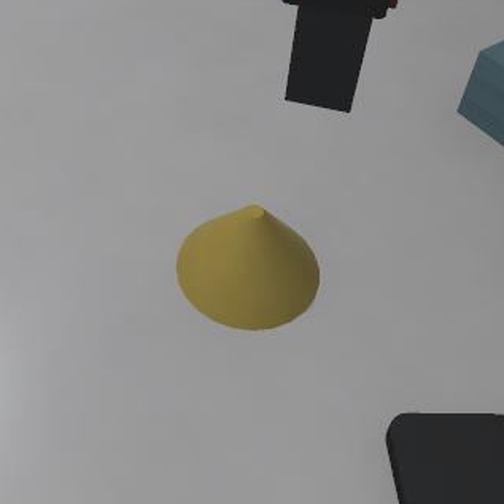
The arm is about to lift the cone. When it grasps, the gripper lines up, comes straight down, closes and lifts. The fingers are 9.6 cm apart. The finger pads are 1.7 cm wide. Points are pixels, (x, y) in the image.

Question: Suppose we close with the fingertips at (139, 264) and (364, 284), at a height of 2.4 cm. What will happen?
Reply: It slips out as the fingers close.
